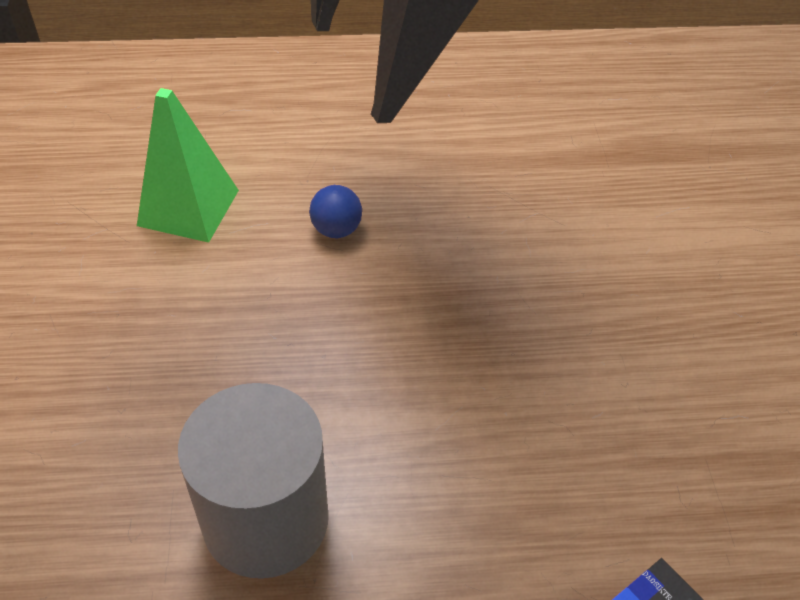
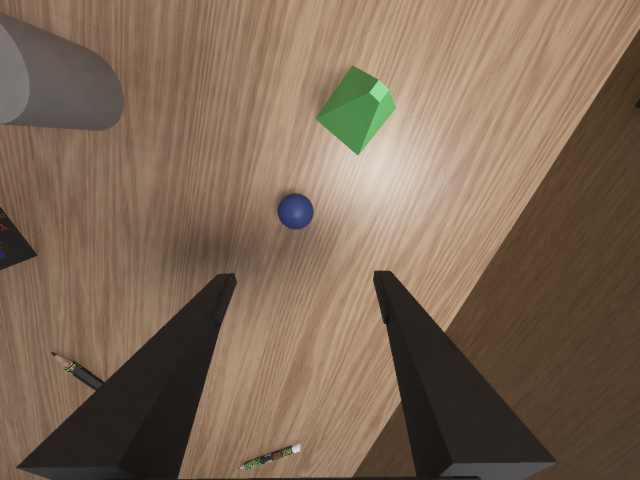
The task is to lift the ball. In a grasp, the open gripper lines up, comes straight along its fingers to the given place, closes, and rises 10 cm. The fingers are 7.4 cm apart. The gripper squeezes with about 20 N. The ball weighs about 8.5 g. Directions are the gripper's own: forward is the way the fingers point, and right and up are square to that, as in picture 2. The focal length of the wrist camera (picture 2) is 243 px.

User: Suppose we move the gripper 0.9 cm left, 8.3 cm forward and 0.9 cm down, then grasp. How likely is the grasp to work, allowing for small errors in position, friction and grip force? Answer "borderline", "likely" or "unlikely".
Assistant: likely

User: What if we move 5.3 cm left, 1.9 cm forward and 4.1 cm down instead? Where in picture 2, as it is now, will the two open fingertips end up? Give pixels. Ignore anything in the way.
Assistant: (181, 300) and (286, 299)

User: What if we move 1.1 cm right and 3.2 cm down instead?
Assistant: (265, 314) and (385, 312)
